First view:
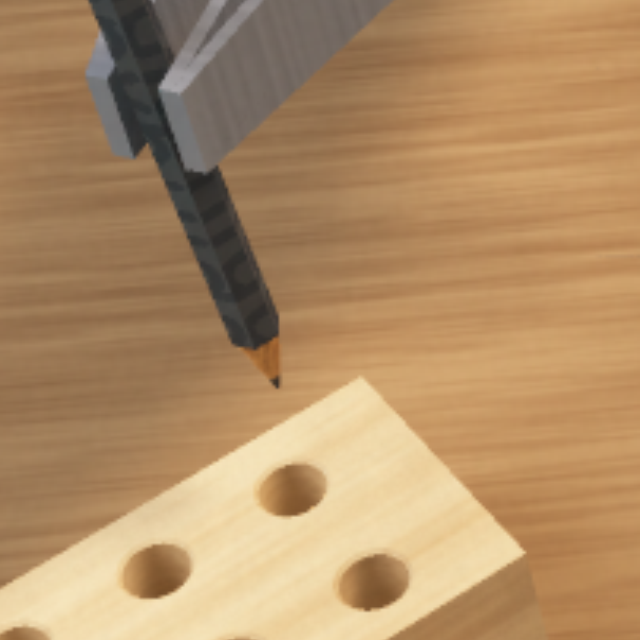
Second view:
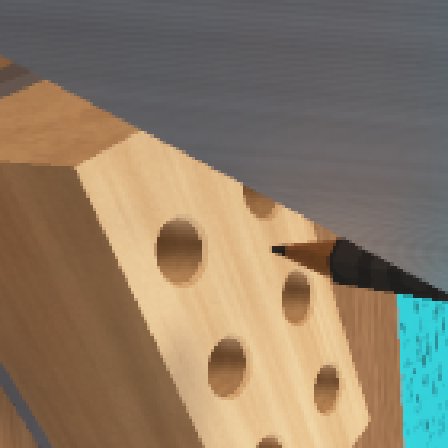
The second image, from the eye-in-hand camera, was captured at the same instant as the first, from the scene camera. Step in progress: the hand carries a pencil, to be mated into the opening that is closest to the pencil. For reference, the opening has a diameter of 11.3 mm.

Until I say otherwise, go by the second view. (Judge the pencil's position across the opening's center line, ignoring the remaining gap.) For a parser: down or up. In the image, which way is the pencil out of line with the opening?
up
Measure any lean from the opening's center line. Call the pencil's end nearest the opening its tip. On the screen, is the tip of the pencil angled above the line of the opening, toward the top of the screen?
Yes
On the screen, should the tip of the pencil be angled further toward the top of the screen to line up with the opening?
No
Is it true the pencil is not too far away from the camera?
Yes
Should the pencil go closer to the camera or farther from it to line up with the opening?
Farther
